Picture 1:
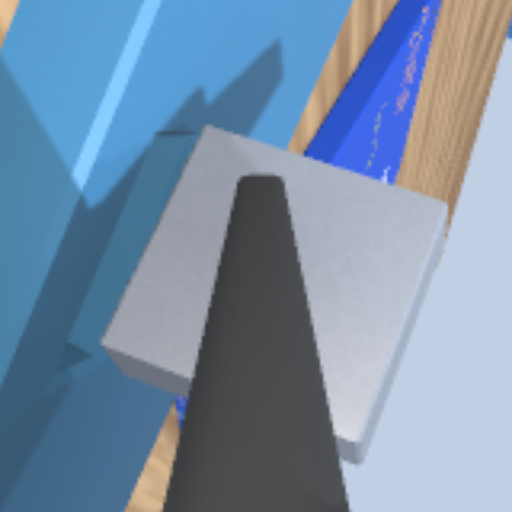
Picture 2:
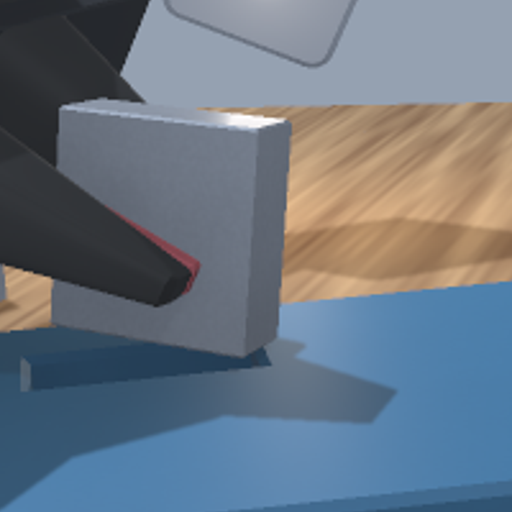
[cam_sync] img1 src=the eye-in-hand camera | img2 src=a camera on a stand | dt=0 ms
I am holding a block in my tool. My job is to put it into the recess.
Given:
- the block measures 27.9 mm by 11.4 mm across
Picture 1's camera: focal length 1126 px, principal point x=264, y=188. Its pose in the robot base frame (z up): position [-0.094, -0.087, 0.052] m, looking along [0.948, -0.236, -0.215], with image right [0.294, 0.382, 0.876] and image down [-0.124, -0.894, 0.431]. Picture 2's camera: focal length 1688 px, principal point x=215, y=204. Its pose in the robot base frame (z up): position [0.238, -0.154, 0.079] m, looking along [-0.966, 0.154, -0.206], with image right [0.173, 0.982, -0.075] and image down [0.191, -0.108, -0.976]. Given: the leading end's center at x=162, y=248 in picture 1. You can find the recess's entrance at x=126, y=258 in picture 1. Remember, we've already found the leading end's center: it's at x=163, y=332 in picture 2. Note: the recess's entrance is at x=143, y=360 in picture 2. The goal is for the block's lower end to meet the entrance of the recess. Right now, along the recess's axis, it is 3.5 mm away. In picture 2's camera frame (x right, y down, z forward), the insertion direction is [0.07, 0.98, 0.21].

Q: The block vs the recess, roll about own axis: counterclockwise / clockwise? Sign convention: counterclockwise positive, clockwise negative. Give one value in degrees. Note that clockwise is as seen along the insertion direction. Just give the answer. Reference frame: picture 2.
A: -30
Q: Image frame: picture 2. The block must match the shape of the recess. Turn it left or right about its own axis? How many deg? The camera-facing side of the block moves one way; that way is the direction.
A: Right, 30°
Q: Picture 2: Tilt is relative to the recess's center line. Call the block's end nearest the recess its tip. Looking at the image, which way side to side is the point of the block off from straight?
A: Left
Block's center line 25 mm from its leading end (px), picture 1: x=367, y=321
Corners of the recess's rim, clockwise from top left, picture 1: x=155, y=141, x=196, y=139, x=101, y=360, x=51, y=385
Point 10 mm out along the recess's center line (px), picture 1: x=201, y=297
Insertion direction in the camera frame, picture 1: [-0.88, -0.43, 0.22]
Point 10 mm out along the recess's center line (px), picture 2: x=136, y=288
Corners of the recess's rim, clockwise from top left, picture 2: x=29, y=357, x=249, y=335, x=262, y=364, x=28, y=388
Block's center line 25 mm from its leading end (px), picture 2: x=173, y=146
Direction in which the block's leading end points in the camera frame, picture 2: [-0.06, 0.98, 0.18]
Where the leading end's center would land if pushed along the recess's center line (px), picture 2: x=165, y=358
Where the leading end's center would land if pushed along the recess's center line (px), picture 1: x=136, y=235
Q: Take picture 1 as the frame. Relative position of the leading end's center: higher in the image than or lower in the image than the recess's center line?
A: Higher
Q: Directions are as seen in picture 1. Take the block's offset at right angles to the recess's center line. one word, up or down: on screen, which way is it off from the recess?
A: up
